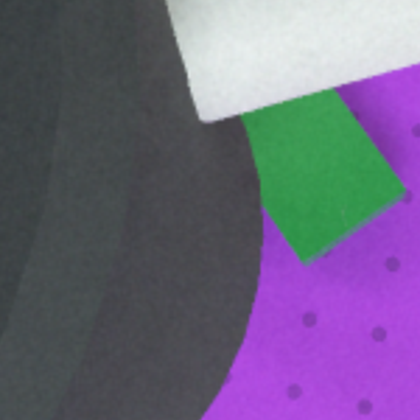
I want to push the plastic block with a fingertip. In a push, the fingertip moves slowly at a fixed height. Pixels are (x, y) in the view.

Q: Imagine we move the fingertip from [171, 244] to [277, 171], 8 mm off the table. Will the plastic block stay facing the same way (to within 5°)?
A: Yes.
